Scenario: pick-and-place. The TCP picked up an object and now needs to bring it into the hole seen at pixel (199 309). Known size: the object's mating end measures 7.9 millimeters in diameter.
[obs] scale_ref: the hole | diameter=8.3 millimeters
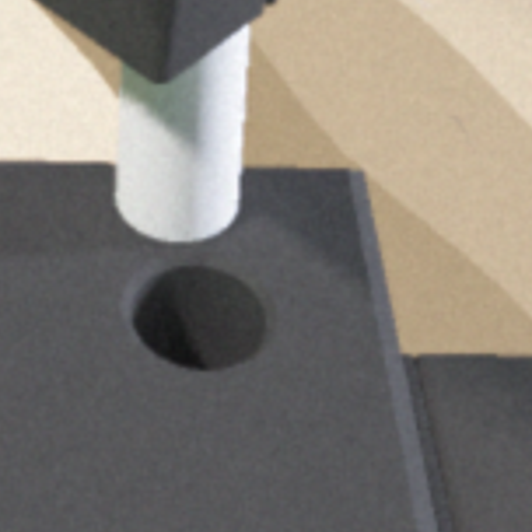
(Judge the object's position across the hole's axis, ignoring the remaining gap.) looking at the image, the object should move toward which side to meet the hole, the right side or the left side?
the right side
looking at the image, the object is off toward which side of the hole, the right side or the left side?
the left side
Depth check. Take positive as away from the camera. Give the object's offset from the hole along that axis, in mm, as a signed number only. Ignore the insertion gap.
+9
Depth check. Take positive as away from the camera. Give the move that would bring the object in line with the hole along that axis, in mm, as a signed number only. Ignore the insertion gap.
-9
